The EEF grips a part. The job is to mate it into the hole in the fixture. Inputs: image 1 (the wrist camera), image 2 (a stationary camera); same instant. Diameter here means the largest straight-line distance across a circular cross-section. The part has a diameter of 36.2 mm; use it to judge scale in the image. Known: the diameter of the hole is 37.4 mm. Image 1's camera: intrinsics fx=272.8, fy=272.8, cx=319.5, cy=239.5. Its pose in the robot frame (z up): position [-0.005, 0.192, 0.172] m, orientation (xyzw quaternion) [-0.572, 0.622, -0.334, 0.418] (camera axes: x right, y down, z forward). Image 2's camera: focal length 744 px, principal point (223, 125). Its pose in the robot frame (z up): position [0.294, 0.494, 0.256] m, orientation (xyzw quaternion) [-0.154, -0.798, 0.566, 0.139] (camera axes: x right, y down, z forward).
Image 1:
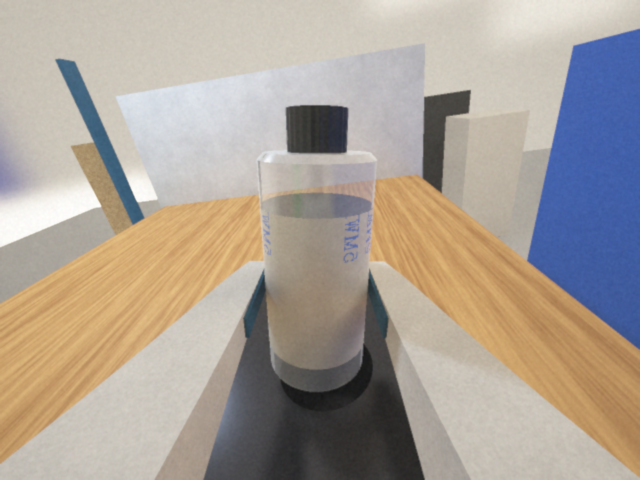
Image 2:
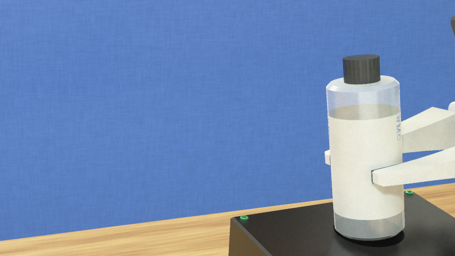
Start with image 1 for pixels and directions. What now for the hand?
Tilt the part's back end 9° left and 4° to the near side, pivoting on its bottom. Move the part 3.0 mm right and 2.5 mm to the near side. Then slide it straight in.
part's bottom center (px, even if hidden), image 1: (316, 356)
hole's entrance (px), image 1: (325, 364)
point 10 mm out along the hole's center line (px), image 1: (322, 346)
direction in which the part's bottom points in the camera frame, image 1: [-0.01, 0.94, 0.35]
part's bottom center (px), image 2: (369, 228)
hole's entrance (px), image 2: (368, 230)
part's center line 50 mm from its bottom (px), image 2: (364, 136)
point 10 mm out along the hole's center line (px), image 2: (370, 213)
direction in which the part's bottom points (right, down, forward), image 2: [0.09, 0.97, 0.23]
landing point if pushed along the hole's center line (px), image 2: (368, 233)
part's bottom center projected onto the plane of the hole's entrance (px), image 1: (317, 361)
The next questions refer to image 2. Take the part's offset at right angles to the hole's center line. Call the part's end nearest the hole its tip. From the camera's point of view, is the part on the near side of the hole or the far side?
The near side.
